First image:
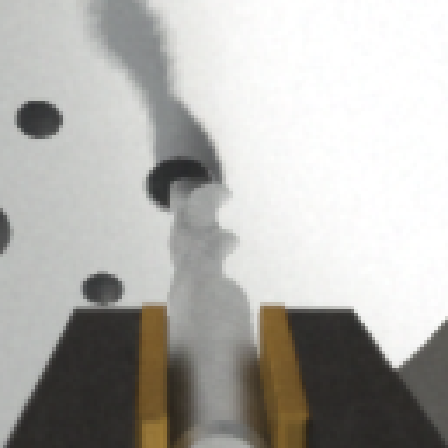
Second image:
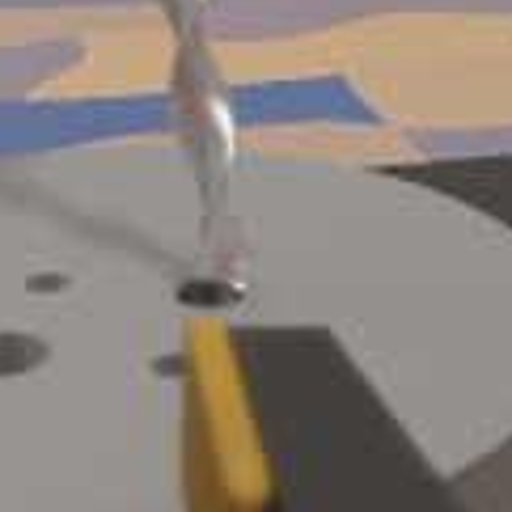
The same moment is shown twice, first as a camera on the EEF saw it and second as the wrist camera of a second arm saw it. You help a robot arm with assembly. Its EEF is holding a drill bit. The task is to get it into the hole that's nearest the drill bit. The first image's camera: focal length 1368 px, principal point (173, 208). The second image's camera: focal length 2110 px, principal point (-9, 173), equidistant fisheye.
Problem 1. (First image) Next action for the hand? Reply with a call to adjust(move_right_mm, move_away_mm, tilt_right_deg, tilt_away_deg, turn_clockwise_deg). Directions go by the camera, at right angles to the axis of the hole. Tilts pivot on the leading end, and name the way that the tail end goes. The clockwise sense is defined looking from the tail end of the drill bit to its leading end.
adjust(-2.7, 0.2, 0, 22, 0)

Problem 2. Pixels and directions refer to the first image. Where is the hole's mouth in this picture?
(179, 186)

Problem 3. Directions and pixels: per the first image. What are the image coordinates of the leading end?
(200, 192)

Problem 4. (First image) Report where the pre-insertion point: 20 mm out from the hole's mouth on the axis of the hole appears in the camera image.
(181, 286)

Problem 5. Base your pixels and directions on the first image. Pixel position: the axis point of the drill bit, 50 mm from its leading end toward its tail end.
(210, 331)

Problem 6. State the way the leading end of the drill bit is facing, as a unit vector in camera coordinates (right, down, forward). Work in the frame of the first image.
[0.00, -0.28, 0.96]

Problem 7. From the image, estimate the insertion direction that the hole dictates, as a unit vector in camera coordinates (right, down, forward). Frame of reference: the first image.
[-0.01, -0.61, 0.79]

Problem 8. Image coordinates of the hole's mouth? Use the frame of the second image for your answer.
(209, 292)

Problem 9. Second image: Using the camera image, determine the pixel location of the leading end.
(228, 274)

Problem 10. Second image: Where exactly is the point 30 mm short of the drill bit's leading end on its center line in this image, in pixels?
(189, 34)

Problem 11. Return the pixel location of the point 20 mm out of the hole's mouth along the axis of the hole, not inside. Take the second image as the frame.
(204, 139)

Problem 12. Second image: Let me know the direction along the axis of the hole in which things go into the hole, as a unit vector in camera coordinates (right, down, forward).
[0.06, 0.93, 0.35]

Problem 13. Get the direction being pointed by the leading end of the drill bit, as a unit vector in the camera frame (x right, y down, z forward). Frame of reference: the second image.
[0.16, 0.99, -0.01]

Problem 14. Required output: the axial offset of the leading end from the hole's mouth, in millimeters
2 mm

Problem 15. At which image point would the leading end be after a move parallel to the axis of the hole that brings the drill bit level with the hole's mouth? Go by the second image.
(228, 287)

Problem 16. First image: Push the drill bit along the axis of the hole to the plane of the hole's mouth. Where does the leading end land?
(200, 184)
